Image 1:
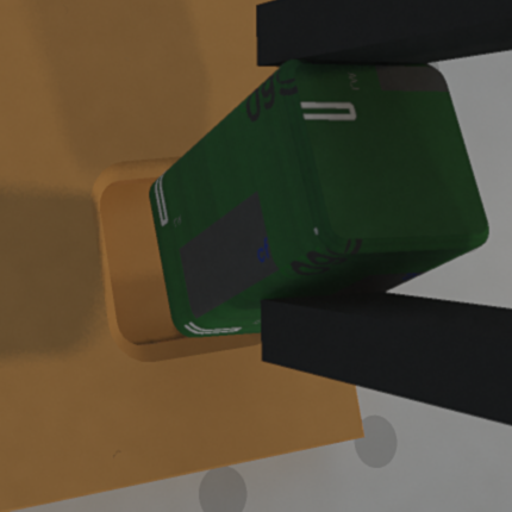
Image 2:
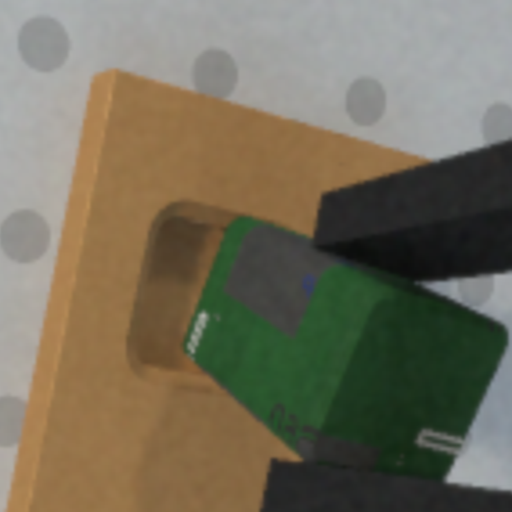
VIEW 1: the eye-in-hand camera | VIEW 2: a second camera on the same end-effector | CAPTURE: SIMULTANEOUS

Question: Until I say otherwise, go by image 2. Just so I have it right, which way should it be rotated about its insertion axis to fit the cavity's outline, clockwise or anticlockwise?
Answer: Anticlockwise
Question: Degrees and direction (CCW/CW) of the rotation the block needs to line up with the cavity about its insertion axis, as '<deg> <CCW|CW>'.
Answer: 4.2 CCW
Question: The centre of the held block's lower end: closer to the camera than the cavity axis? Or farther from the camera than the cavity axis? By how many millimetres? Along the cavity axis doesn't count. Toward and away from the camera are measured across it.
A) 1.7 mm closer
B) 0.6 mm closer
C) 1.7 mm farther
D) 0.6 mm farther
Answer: D
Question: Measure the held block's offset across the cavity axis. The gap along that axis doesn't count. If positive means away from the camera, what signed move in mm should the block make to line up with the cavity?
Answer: -0.6 mm
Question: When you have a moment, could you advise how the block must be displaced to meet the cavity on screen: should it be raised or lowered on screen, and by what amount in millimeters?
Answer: Lowered, 1.3 mm
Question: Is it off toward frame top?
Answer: Yes
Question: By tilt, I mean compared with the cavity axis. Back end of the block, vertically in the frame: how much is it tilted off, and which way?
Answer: 11.9°, down
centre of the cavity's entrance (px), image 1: (189, 254)
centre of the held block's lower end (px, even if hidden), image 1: (229, 256)
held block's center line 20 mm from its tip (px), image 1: (325, 192)
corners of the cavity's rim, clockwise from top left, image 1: (102, 179), (247, 166), (273, 325), (127, 348)
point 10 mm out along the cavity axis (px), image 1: (231, 244)
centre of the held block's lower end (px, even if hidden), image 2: (265, 301)
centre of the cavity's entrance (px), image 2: (220, 303)
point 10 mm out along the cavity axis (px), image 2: (258, 310)
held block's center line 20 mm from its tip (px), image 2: (352, 358)
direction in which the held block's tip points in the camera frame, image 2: [-0.30, -0.34, 0.89]
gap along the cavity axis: 10.2 mm
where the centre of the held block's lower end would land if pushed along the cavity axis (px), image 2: (226, 294)
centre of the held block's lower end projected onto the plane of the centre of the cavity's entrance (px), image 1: (186, 265)
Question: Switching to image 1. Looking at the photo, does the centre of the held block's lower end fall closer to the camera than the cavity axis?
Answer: yes
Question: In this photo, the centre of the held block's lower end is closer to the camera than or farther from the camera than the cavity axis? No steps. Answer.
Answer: closer
